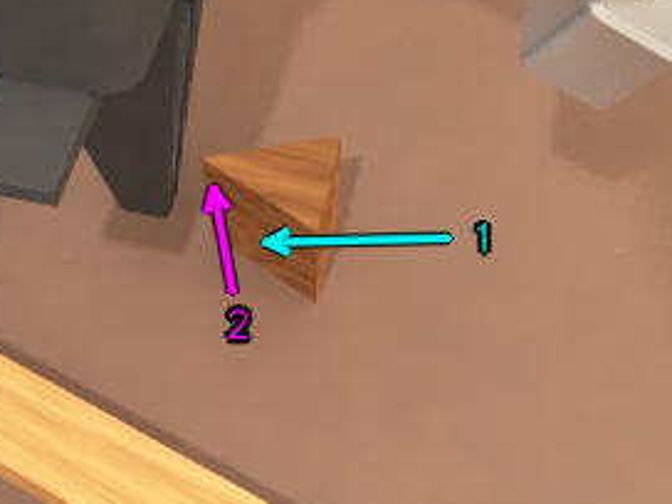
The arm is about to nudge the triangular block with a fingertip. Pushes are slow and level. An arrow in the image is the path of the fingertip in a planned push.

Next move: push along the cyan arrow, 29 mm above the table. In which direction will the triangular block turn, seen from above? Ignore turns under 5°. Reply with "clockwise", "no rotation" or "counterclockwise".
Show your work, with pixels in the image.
The push goes from (448, 238) to (266, 242).
In the image, it goes mostly left.
The center of mass is at (287, 213). Projected to the push's height, it's at (287, 194).
The push's line passes below the center of mass.
Pushing left, below the center of mass, turns it clockwise.
Answer: clockwise
